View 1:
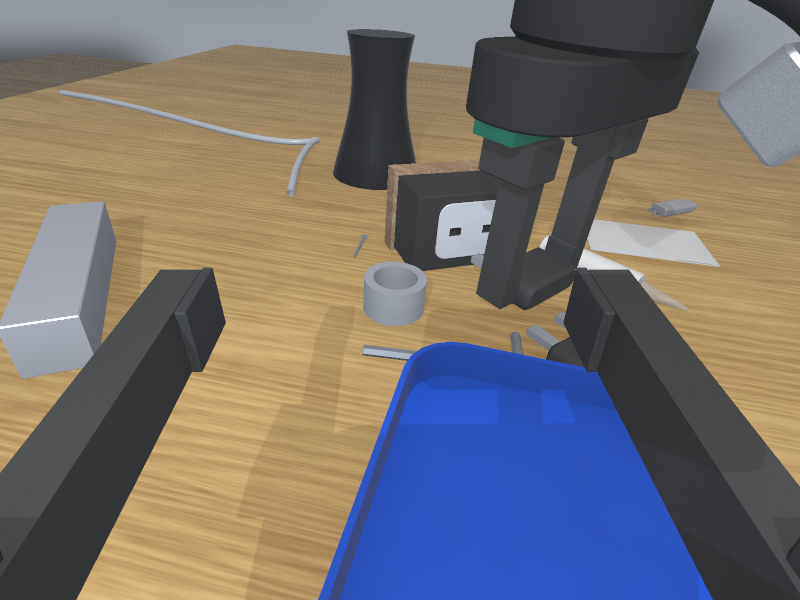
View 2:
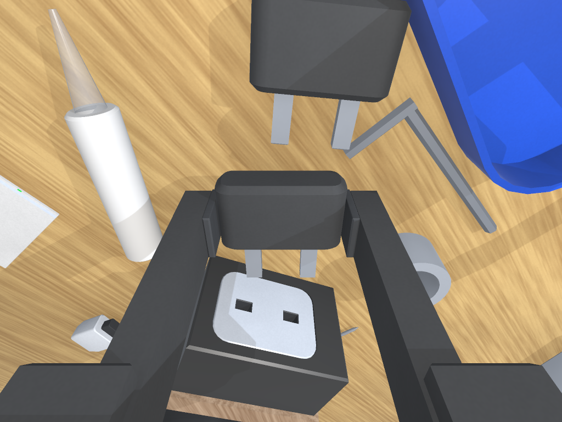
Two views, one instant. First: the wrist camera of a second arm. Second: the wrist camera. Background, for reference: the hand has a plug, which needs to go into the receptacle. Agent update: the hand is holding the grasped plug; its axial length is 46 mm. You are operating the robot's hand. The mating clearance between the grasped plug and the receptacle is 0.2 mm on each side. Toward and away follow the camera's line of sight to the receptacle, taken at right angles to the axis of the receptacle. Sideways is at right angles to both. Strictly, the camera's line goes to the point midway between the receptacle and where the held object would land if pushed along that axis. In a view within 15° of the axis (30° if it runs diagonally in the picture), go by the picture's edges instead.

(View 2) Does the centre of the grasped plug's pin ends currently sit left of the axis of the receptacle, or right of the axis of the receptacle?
left
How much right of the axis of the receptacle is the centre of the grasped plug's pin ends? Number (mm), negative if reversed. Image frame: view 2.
-3
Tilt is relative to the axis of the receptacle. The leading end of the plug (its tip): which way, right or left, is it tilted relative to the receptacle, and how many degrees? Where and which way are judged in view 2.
Right, 20°
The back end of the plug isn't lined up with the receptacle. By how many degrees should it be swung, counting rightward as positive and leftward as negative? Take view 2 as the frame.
+20°
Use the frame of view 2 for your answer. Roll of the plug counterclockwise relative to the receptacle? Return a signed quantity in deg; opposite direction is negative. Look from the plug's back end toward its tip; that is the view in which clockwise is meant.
0
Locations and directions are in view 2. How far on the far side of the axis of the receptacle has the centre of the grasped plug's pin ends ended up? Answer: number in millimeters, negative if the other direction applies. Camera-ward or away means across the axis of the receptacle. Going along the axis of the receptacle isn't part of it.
4
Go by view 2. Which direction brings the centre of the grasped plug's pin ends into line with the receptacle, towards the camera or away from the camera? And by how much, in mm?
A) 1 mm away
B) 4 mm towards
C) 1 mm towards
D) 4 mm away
B
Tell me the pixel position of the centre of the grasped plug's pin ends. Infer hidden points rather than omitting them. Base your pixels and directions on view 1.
(487, 251)
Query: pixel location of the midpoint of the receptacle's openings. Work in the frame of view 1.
(471, 230)
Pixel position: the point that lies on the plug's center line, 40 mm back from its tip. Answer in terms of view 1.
(544, 283)
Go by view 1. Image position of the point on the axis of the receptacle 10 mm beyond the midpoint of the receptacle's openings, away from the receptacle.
(479, 237)
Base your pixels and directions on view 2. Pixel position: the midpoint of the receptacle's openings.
(267, 311)
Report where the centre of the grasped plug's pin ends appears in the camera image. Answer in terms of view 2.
(281, 274)
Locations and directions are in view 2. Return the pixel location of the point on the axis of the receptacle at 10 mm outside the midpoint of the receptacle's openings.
(275, 297)
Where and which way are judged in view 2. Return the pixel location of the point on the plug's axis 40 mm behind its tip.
(281, 192)
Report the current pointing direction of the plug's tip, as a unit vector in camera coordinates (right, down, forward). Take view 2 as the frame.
[0.00, 0.83, 0.56]
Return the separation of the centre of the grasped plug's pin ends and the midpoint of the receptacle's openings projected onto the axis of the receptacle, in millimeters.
19 mm
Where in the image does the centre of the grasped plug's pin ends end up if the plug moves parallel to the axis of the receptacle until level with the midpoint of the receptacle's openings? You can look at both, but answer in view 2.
(265, 301)
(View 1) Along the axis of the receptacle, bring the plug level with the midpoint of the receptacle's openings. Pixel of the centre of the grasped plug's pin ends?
(472, 237)
